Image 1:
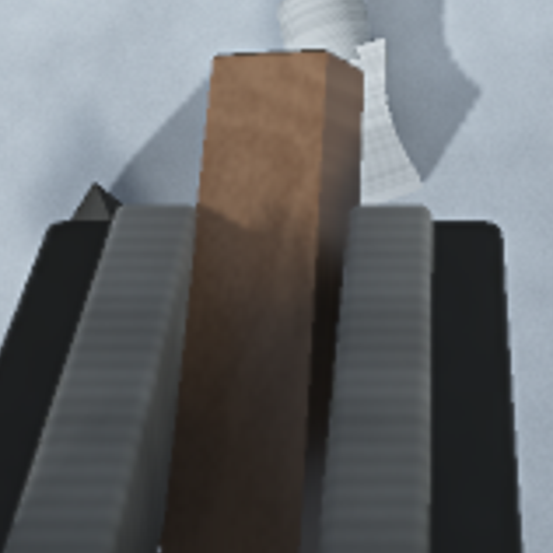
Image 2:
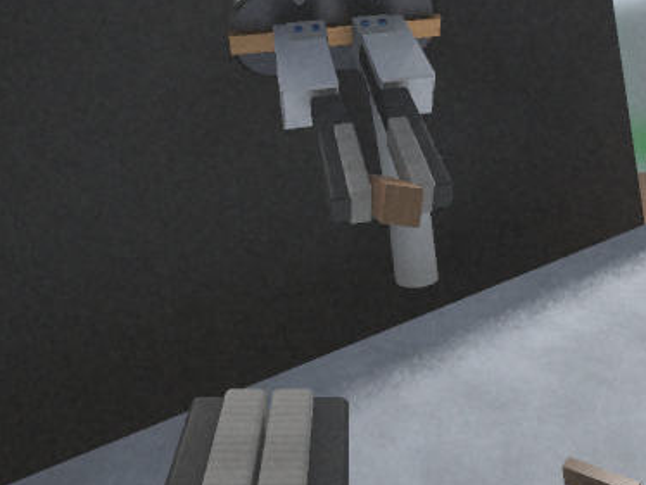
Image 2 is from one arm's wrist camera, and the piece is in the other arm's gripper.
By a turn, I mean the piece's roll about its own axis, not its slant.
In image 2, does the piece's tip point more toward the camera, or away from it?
toward

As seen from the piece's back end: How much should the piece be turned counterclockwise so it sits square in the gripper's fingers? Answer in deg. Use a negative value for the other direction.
-14

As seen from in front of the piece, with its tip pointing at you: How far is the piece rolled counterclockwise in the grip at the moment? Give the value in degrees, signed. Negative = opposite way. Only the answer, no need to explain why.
-14

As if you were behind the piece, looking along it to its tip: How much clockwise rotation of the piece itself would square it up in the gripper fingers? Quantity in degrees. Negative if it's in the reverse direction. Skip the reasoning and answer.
14

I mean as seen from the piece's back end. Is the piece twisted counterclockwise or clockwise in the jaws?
counterclockwise
